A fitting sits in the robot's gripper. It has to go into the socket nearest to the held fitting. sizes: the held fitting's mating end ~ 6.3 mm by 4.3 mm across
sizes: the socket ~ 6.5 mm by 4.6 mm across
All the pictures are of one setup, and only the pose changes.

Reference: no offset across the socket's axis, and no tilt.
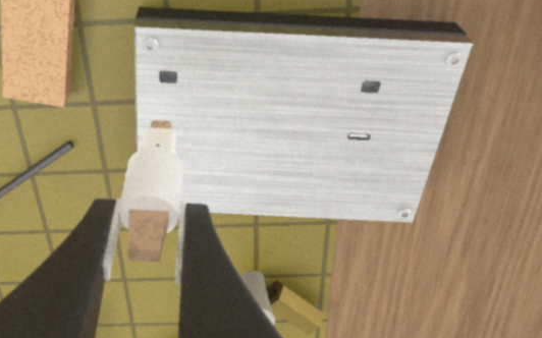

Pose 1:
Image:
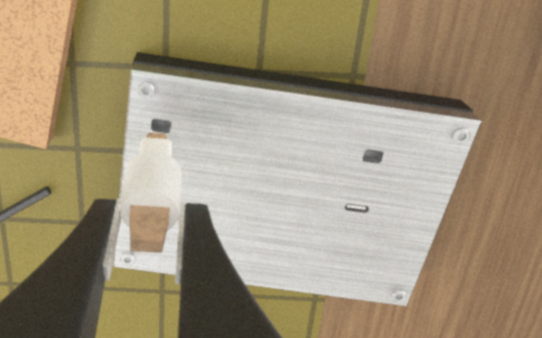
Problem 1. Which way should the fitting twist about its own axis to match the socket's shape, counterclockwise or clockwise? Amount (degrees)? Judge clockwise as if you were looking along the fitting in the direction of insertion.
Clockwise, 3°

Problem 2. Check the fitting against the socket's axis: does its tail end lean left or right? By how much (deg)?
Right, 3°

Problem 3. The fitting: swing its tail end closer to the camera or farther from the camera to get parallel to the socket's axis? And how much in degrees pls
0°
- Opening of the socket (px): (161, 126)

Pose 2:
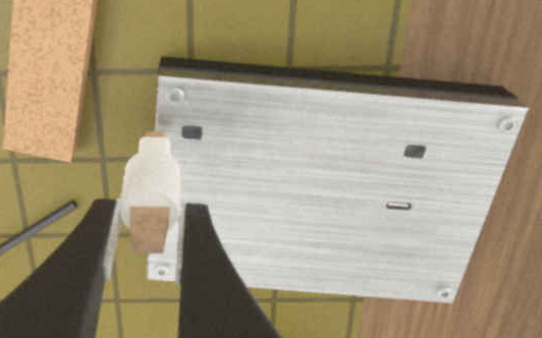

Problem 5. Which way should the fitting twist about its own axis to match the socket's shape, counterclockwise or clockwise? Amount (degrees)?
Clockwise, 2°

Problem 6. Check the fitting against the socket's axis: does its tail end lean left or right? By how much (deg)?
Right, 2°

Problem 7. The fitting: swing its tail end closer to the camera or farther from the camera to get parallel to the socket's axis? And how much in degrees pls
0°
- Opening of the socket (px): (191, 133)

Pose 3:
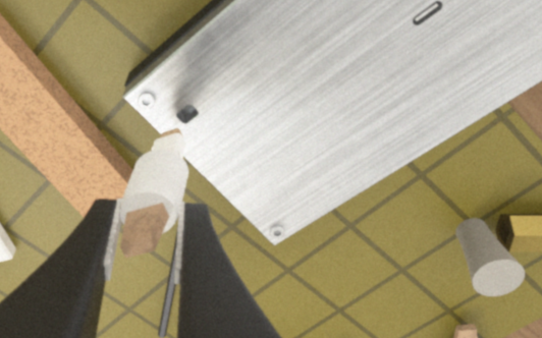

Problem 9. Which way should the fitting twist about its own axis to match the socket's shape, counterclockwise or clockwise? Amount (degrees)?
Counterclockwise, 20°

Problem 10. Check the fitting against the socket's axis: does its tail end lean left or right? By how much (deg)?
Left, 3°

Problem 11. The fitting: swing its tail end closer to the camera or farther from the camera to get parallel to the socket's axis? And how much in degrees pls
Farther, 3°
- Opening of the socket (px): (187, 114)

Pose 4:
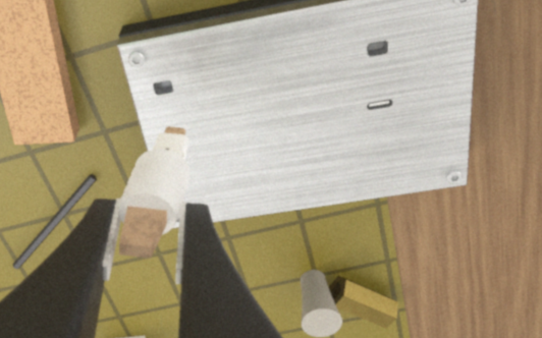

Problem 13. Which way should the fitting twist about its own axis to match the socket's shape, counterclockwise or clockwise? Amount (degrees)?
Counterclockwise, 14°

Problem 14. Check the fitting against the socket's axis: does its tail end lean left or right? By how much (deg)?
Left, 6°

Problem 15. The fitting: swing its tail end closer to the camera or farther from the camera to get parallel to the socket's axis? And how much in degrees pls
Farther, 1°
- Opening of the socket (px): (163, 88)
